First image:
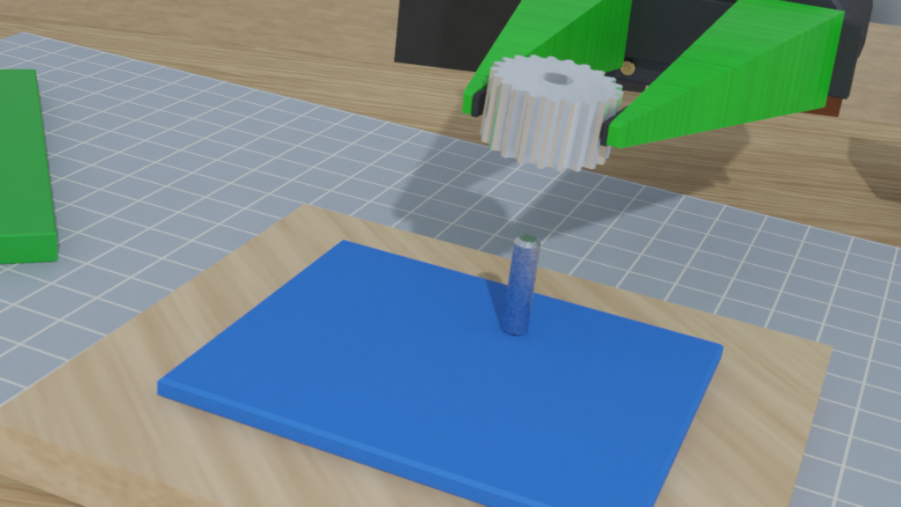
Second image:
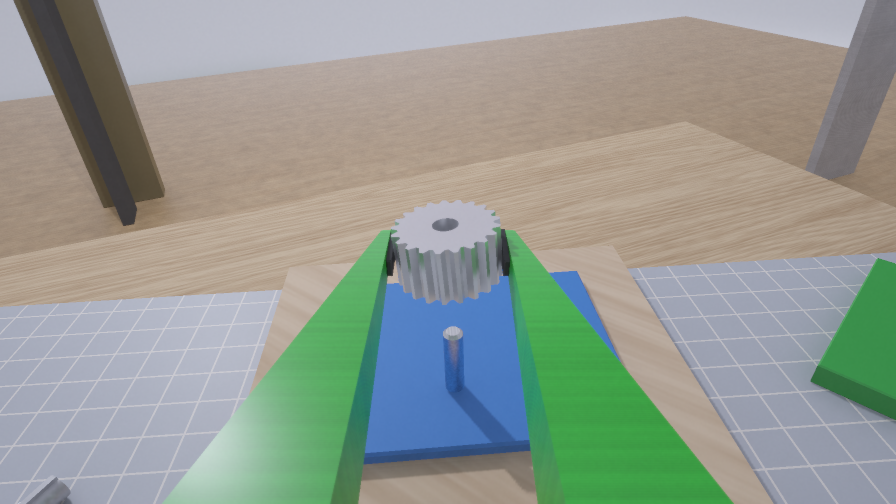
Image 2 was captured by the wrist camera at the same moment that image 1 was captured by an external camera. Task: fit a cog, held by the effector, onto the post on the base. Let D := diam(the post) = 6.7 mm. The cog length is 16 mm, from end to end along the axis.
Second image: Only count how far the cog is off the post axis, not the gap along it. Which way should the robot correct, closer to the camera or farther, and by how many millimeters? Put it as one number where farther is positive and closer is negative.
+1.7 mm
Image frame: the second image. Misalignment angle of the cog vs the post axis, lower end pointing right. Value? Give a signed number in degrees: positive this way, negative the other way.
3.4
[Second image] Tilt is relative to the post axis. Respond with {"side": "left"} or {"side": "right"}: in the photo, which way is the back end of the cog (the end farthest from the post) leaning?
{"side": "left"}
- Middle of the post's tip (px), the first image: (528, 238)
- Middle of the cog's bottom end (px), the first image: (544, 143)
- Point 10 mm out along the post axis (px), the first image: (533, 201)
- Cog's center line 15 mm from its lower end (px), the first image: (556, 84)
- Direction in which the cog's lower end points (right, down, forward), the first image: [-0.15, 0.87, 0.46]
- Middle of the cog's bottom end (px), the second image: (450, 272)
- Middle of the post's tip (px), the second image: (452, 330)
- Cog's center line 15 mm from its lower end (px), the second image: (445, 229)
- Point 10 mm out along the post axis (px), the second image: (452, 306)
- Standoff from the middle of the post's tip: 24.4 mm
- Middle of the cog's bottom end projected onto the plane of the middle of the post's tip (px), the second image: (452, 334)
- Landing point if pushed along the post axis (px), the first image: (530, 236)
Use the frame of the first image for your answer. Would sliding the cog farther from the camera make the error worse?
Yes
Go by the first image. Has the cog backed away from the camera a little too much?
Yes
